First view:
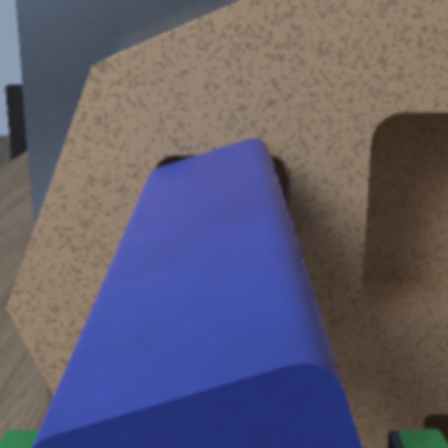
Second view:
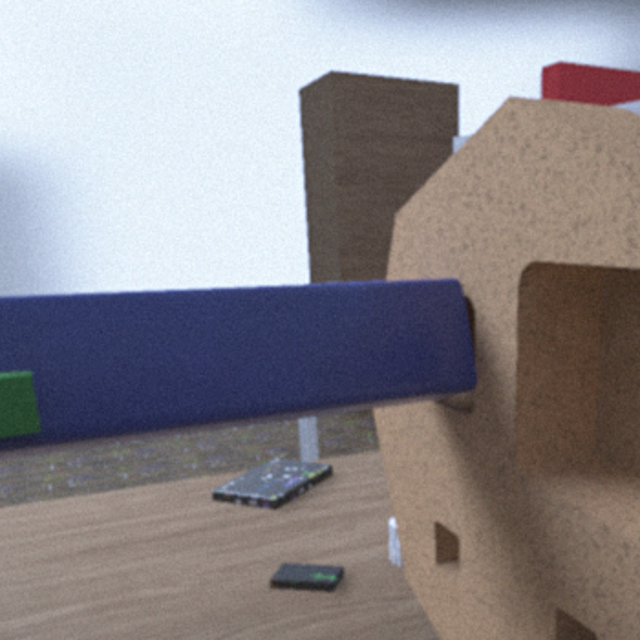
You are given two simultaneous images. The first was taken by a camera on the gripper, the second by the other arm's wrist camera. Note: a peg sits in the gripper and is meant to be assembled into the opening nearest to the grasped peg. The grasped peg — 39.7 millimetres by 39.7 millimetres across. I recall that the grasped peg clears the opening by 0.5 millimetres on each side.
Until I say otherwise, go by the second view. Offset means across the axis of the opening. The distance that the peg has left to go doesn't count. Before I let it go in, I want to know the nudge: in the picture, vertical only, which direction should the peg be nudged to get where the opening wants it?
Down
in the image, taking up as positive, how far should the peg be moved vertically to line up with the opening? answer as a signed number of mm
-3.1 mm
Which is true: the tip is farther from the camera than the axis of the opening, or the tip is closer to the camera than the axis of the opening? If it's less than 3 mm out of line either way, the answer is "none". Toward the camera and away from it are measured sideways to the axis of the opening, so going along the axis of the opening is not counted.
none
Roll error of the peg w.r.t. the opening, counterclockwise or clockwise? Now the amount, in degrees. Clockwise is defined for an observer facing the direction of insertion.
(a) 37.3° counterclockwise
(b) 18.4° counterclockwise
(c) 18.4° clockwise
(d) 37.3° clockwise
b
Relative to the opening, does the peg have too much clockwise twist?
No.
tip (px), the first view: (222, 212)
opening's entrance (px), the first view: (222, 220)
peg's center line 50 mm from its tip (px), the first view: (222, 269)
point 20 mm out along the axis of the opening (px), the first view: (222, 241)
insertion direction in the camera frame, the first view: [0.00, -0.29, 0.96]
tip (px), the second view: (443, 342)
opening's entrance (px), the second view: (445, 350)
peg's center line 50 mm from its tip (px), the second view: (311, 354)
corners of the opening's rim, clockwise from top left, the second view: (418, 290), (474, 299), (473, 416), (420, 394)
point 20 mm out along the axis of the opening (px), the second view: (395, 355)
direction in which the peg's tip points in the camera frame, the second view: [0.85, -0.14, 0.51]
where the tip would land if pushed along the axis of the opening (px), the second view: (445, 342)
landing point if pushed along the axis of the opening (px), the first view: (222, 211)
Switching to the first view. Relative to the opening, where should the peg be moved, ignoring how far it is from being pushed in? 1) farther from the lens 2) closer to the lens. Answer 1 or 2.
1
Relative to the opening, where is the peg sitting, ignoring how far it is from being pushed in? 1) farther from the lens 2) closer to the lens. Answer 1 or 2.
2
